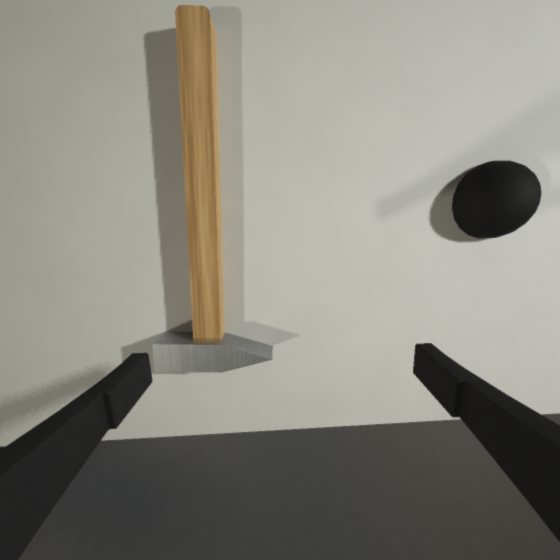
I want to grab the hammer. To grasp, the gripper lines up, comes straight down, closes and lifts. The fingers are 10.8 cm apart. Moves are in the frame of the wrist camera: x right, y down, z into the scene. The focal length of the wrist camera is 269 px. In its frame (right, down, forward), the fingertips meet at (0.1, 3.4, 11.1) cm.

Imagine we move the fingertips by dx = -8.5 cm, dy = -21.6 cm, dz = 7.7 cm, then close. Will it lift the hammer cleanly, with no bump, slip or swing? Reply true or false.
false

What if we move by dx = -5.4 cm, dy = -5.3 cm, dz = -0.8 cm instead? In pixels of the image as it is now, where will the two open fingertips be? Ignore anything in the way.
(2, 235) and (283, 226)

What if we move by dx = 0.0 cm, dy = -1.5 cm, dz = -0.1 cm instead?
(149, 330) and (414, 321)

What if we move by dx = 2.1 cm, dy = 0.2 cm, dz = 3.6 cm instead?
(221, 349) and (419, 342)
